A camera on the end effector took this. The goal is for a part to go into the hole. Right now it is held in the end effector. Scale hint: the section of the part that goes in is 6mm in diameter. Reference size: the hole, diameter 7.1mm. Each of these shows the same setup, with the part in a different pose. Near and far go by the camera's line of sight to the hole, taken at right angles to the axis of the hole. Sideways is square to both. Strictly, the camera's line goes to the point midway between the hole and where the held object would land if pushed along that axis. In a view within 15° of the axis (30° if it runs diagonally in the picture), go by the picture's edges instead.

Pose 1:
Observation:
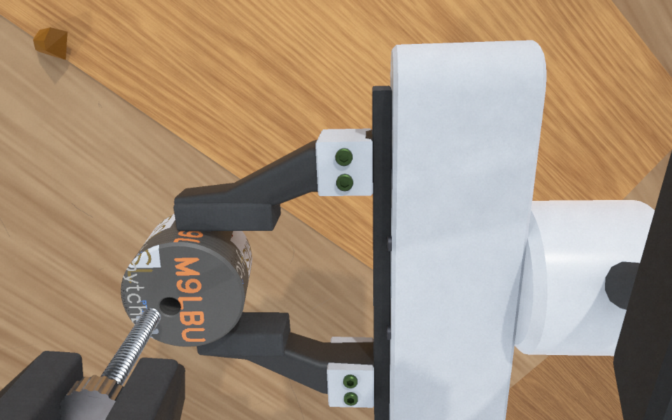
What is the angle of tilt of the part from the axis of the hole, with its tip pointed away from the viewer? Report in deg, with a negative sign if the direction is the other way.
1
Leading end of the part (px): [151, 315]
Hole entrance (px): [169, 307]
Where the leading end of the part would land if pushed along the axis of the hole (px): [158, 303]
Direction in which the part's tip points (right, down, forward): [-0.04, -0.33, 0.94]
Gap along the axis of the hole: 7.2 mm

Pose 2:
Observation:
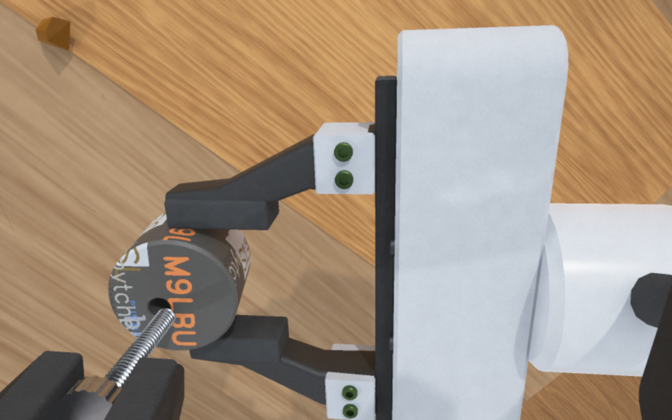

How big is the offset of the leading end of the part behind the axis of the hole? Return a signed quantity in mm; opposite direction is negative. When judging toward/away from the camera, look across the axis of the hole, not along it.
0.9
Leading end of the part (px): [167, 315]
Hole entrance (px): [159, 308]
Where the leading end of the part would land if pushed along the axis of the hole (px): [167, 314]
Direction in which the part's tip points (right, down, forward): [0.09, -0.33, 0.94]
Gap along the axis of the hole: 0.5 mm

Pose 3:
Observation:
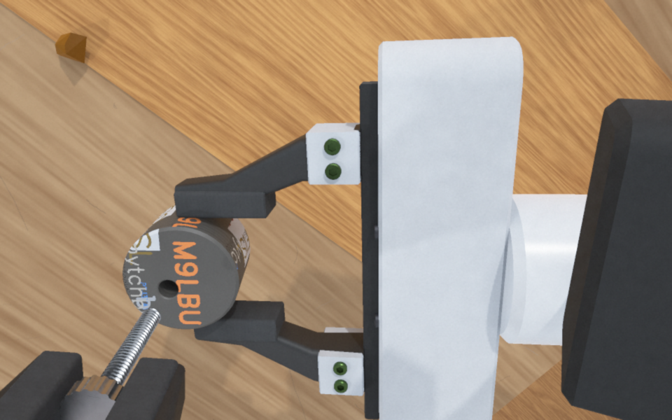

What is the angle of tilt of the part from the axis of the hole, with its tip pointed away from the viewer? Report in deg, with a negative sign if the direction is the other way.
0

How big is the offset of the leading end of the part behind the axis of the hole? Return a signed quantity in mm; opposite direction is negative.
0.0
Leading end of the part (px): [151, 315]
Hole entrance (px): [168, 289]
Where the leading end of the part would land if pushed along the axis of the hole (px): [168, 289]
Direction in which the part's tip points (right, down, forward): [-0.04, -0.33, 0.94]
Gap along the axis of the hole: 17.0 mm

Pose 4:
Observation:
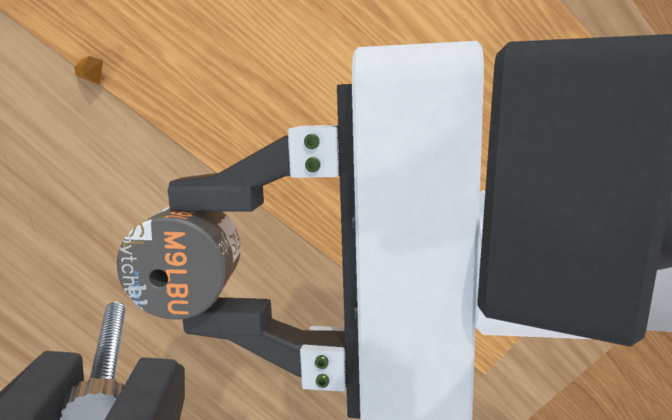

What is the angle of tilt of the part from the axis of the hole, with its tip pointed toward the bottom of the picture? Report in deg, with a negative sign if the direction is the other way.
-12

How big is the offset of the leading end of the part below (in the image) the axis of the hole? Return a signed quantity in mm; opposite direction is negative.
-1.3
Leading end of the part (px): [115, 308]
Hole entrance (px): [158, 278]
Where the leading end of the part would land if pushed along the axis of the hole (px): [151, 275]
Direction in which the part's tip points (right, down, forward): [-0.29, -0.41, 0.86]
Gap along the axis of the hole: 28.5 mm

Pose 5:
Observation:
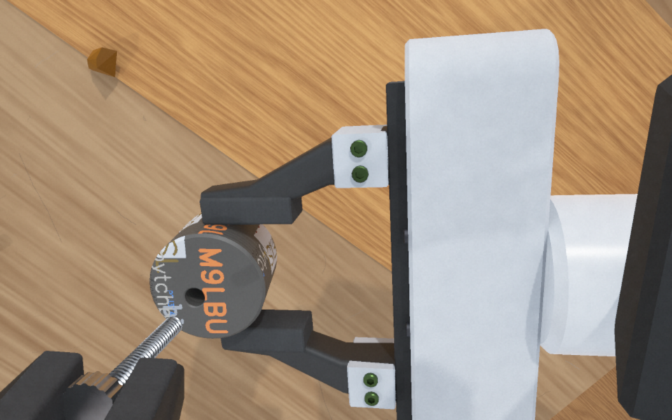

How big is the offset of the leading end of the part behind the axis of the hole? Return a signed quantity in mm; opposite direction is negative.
2.8
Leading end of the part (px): [174, 324]
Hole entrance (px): [194, 297]
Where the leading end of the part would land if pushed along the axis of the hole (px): [188, 302]
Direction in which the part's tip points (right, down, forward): [0.13, -0.23, 0.96]
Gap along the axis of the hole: 14.5 mm
